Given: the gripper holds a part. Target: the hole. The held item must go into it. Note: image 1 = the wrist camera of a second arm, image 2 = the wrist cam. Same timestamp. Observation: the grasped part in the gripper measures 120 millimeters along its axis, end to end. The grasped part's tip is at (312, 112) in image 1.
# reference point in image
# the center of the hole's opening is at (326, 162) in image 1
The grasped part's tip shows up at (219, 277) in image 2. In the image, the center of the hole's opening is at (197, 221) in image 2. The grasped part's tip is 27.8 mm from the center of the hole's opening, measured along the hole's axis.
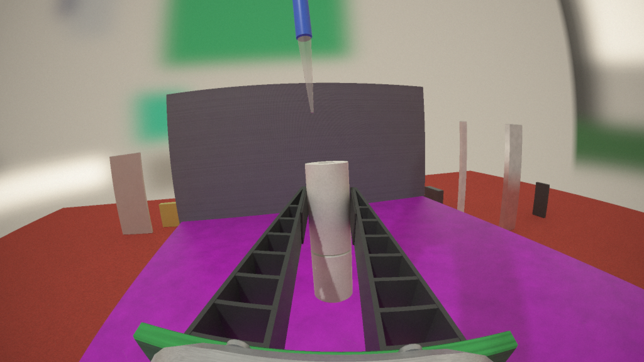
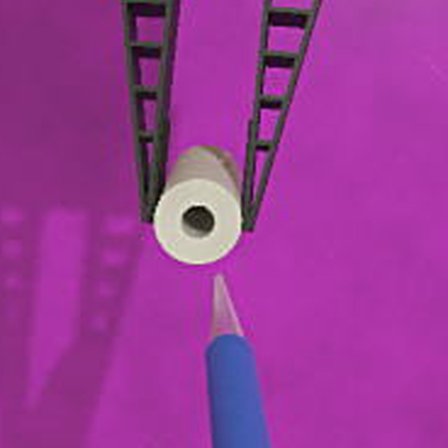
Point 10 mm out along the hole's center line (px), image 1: (325, 143)
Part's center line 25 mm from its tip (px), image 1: (307, 71)
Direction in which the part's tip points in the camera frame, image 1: [0.11, 0.99, 0.05]
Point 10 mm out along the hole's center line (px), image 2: (196, 229)
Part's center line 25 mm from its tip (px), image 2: (223, 315)
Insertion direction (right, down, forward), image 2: [-0.04, -0.42, 0.91]
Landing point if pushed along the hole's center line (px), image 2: (220, 252)
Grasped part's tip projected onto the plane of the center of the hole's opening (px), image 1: (315, 162)
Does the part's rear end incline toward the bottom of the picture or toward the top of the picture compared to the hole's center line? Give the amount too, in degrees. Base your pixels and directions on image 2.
Down, 5°
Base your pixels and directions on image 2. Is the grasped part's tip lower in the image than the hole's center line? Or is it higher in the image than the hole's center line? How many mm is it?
Lower, 8.3 mm
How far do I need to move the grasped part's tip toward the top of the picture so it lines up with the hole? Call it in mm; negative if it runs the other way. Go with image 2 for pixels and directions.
8.3
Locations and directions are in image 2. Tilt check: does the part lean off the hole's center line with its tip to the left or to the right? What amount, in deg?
Left, 3°
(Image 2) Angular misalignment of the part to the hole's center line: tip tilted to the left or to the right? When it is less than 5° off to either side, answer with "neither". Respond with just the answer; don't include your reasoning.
neither
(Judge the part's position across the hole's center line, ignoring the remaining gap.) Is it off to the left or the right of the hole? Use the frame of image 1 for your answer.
left
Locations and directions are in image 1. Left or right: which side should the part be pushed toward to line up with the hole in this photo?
right
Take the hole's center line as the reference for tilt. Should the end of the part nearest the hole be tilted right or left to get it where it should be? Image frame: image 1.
left
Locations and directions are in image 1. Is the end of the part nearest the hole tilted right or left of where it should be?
right
